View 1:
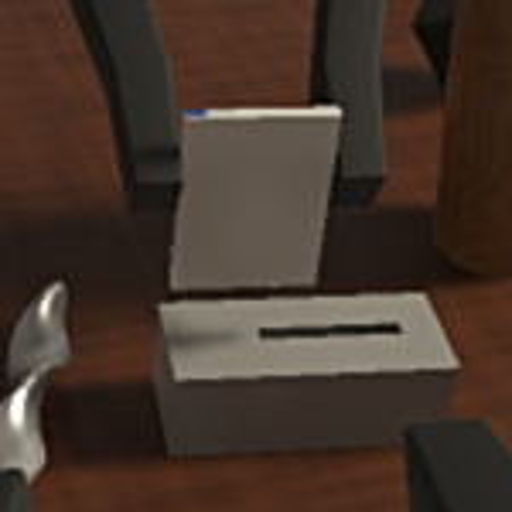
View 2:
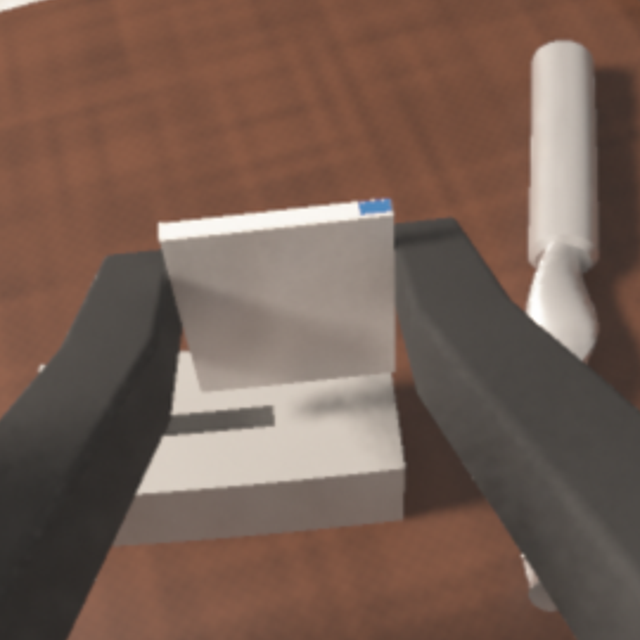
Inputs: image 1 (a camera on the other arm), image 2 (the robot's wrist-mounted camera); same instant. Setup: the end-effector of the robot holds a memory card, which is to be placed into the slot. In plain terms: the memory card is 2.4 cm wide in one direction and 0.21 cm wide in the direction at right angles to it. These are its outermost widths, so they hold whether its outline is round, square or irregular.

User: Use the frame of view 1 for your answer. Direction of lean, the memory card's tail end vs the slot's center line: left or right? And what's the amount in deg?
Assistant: 0 deg
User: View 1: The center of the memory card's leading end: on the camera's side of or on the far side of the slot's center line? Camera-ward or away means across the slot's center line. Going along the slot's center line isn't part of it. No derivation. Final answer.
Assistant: Camera's side
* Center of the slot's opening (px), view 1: (330, 331)
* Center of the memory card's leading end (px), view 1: (242, 284)
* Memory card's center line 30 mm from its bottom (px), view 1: (261, 123)
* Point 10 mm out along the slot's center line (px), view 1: (338, 283)
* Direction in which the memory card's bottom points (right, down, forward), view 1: [-0.04, 0.78, 0.63]
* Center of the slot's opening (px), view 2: (179, 424)
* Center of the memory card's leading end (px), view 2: (297, 376)
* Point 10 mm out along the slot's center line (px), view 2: (167, 387)
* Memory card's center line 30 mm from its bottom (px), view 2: (277, 230)
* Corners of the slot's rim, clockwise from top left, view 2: (87, 421), (273, 404), (275, 426), (86, 443)
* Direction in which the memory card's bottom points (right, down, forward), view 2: [0.13, 0.65, 0.75]
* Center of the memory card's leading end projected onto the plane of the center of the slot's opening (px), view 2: (302, 415)
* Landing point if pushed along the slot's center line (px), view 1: (237, 333)
